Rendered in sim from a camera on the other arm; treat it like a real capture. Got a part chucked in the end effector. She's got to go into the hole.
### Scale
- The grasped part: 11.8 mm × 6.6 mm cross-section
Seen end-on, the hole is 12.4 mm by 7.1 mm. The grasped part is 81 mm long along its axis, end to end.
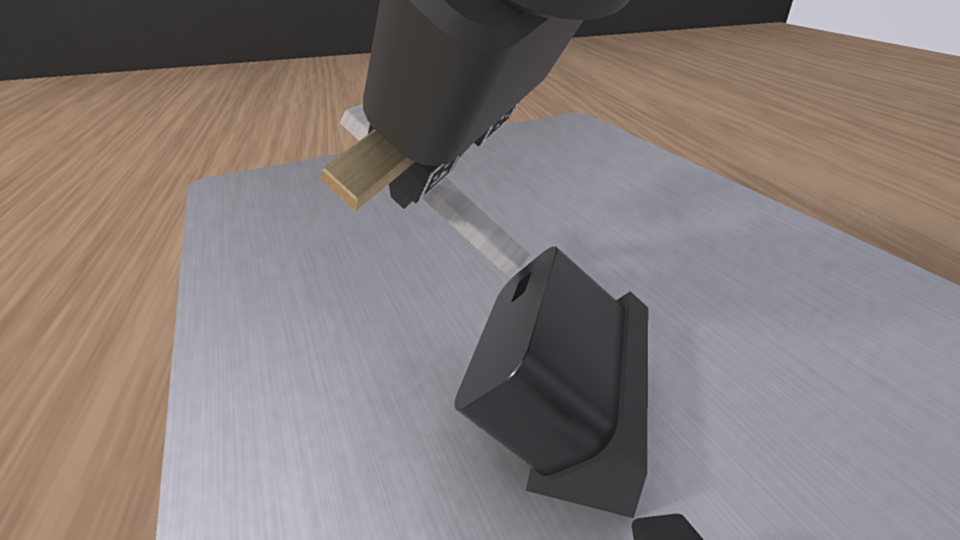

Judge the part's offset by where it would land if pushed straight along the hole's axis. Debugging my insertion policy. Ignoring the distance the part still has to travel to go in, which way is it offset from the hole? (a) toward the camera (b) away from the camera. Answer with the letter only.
b
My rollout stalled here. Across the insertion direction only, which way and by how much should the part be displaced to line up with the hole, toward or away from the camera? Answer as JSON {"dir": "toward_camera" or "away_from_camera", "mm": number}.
{"dir": "toward_camera", "mm": 14.0}
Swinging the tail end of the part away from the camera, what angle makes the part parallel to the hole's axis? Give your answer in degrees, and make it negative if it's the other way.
-10
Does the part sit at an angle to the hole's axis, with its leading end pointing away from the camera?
no
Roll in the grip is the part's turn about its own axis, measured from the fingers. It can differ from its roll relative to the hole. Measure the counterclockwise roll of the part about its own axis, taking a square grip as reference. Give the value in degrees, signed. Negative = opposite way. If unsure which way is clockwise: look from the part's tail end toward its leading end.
23
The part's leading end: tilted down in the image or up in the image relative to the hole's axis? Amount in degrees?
2° down
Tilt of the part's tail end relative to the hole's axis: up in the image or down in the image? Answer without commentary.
up
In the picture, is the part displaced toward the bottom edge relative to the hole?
No
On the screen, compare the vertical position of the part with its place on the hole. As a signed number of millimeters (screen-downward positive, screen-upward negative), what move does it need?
+5.1 mm
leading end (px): (520, 266)
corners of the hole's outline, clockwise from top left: (518, 281), (532, 270), (524, 292), (510, 303)
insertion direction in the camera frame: [0.75, 0.64, 0.19]
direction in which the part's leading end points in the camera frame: [0.74, 0.67, 0.02]
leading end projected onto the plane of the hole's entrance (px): (523, 268)
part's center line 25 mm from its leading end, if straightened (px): (467, 220)
